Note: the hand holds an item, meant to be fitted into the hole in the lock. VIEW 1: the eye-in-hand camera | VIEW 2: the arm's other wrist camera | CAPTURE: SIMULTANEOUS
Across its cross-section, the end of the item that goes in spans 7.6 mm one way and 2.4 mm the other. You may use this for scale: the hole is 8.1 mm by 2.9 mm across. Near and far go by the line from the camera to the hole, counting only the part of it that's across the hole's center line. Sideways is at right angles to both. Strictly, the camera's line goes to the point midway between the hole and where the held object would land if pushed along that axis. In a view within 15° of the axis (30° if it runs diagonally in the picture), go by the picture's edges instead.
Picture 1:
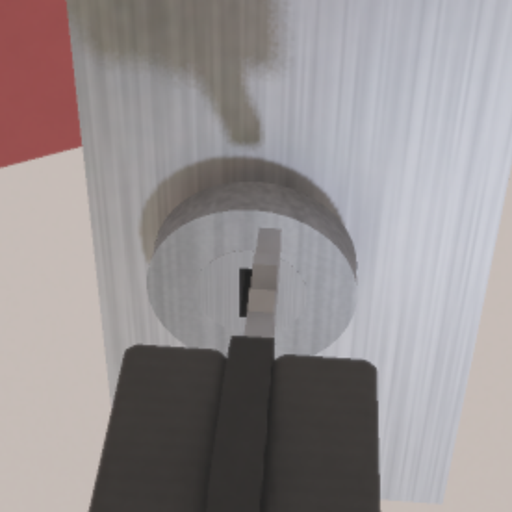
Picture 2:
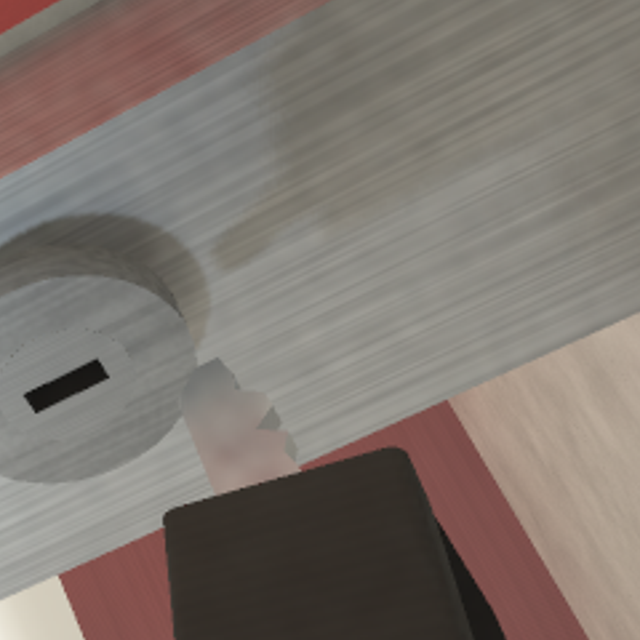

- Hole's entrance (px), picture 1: (251, 293)
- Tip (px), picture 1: (270, 236)
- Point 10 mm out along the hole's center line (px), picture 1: (243, 358)
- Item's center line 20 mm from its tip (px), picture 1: (254, 385)
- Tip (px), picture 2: (211, 371)
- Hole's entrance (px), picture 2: (66, 385)
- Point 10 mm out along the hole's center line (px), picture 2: (87, 455)
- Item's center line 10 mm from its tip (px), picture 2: (244, 443)
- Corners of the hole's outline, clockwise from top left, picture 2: (22, 394), (97, 357), (109, 377), (35, 413)
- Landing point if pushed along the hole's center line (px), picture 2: (197, 342)
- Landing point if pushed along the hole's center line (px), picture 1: (272, 210)

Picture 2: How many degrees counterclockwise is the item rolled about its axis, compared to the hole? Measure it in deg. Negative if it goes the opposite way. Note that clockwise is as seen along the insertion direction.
0
